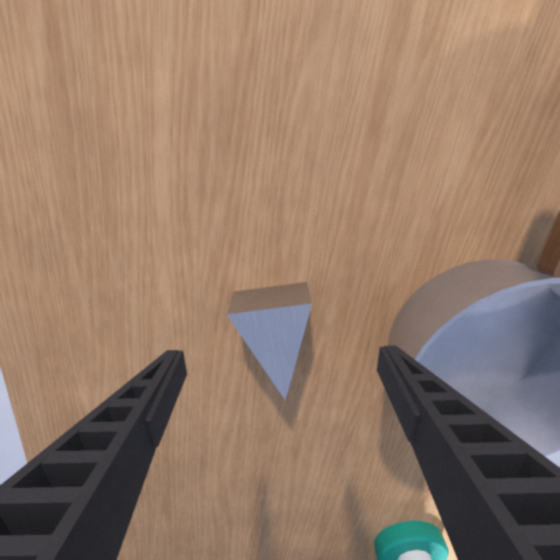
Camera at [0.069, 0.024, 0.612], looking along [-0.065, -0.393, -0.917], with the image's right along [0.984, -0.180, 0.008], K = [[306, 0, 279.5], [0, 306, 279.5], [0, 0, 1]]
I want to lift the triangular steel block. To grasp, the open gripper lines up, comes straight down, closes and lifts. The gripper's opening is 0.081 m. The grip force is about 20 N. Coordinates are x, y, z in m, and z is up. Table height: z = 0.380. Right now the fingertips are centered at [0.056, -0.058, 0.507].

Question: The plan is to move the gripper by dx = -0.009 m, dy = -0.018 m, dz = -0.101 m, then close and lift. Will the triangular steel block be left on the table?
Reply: Yes

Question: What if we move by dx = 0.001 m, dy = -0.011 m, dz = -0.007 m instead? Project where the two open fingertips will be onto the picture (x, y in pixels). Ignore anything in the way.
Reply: [199, 371] and [376, 368]

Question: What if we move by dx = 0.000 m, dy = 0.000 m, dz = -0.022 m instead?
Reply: [197, 333] and [364, 330]

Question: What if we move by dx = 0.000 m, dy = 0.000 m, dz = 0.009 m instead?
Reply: [179, 377] and [384, 372]

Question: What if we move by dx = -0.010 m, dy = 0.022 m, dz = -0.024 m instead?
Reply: [164, 295] and [337, 291]
